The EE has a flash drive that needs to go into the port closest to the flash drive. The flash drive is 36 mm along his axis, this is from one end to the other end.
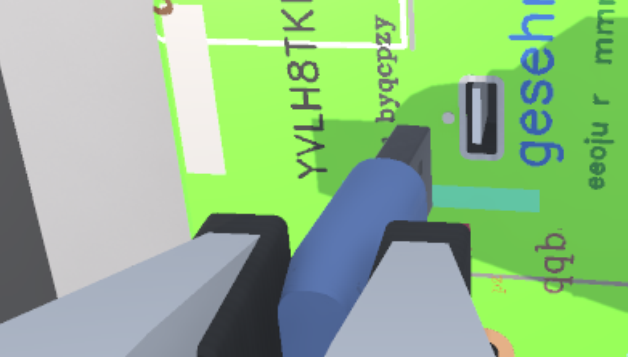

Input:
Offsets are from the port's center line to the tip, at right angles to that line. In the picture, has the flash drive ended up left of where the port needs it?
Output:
Yes
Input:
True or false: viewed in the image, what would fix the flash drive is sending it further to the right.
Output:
True
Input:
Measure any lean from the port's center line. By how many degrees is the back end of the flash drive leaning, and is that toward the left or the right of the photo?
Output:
5°, toward the left.
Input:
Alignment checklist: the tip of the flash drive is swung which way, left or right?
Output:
right
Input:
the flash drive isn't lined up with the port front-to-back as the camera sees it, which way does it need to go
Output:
back, away from the camera
